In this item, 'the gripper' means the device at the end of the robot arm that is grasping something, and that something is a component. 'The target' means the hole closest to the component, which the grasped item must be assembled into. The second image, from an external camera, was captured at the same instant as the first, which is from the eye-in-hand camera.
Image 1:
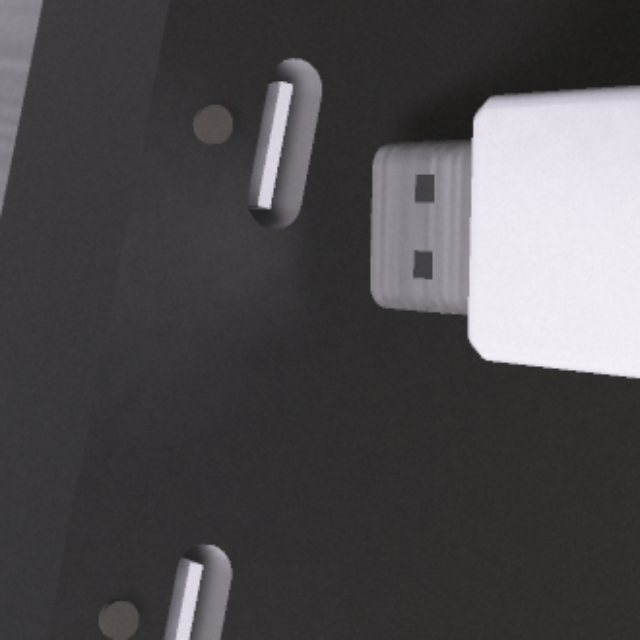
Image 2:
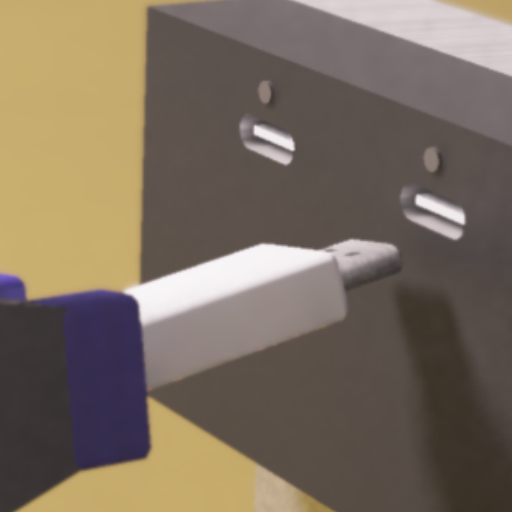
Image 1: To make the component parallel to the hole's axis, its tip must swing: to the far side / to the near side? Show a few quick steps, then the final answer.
If it were straight, the component would be seen about 39° from end-on
It's seen about 48° from end-on
Its back end leans 48 - 39 = 9° to the far side, so its tip points to the near side
So: Far side
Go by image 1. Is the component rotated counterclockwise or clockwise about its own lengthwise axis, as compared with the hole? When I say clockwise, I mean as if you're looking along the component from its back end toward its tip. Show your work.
Across its tip, its midline runs from (384, 306) to (387, 143)
Matched to the hole, that would run from (371, 305) to (400, 145)
So it's rolled about 12° counterclockwise
So: Counterclockwise
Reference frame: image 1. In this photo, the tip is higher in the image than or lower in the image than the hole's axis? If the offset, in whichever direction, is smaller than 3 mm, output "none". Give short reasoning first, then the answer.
Tip at (386, 225), hole at (285, 143)
Gap along the axis ≈ 3.0 mm
Pushed straight in, it lands at (346, 226)
Its miss has a component of 85.6 px toward the bottom of the picture
Scale that way ≈ 19.28 px/mm
Offset = 85.6 / 19.28 = 4.4 mm
So: Lower
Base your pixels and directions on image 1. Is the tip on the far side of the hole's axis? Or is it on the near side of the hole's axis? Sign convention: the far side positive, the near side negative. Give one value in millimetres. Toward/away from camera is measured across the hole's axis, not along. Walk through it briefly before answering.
Image 1: tip at (386, 225), hole at (285, 143)
Image 2: tip at (376, 255), hole at (432, 210)
Let g be the gap along the axis, d the offset away from image 1's camera, and s the offset downward in image 1
s ≈ 4.4 mm
In image 1 it looks 4.3 mm out along the axis: 0.58 g + 0.81 d - 0.04 s = 4.3
In image 2 it looks 5.1 mm out along the axis: 0.82 g + 0.04 d + 0.58 s = 5.1
Solving: g = 2.9 mm, d = 3.4 mm
So: 3.4
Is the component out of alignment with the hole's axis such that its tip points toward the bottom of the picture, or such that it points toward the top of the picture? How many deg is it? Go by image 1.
2° up
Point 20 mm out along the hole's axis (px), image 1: (611, 109)
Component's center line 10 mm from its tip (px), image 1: (573, 229)
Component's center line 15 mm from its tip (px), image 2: (225, 308)
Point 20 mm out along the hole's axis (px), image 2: (226, 240)
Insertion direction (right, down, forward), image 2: [0.85, -0.12, 0.52]
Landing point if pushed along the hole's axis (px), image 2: (405, 250)
